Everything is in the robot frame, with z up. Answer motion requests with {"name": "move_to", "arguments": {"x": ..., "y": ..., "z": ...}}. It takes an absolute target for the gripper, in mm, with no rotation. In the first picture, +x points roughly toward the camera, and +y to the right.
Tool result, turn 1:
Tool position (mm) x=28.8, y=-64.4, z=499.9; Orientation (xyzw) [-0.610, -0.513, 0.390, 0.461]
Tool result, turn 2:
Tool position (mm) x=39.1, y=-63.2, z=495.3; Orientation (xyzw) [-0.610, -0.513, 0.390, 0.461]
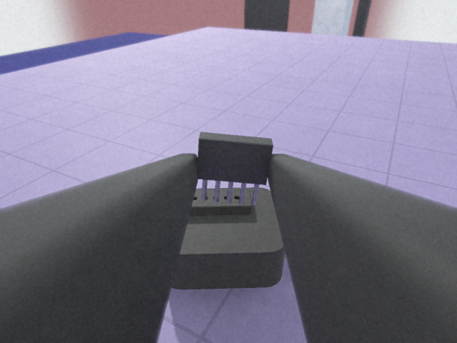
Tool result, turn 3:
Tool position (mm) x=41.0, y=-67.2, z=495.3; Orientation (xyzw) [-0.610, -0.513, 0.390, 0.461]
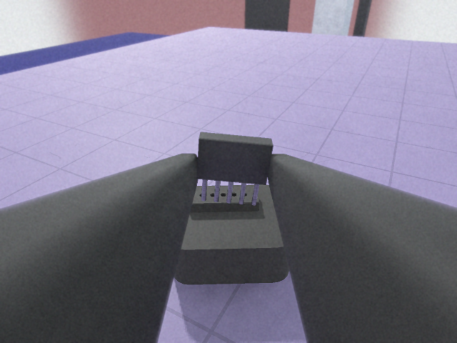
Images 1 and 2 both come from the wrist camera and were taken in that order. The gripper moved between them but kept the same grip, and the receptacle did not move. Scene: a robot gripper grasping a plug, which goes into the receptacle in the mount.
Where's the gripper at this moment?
x=41.0, y=-67.2, z=495.3

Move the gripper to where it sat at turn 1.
{"name": "move_to", "arguments": {"x": 28.8, "y": -64.4, "z": 499.9}}

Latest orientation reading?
[-0.610, -0.513, 0.390, 0.461]

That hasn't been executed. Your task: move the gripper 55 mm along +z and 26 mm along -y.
{"name": "move_to", "arguments": {"x": 41.0, "y": -93.2, "z": 550.3}}
